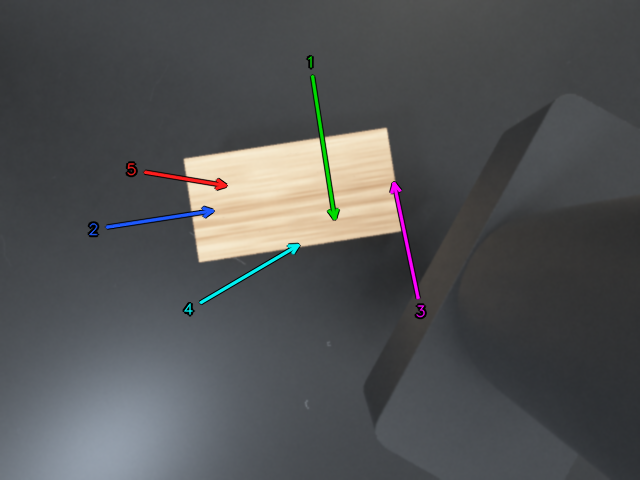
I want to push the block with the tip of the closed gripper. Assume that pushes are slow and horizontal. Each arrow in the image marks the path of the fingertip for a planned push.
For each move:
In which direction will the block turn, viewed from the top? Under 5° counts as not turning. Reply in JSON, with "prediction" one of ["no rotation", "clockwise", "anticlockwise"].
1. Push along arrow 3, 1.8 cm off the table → {"prediction": "anticlockwise"}
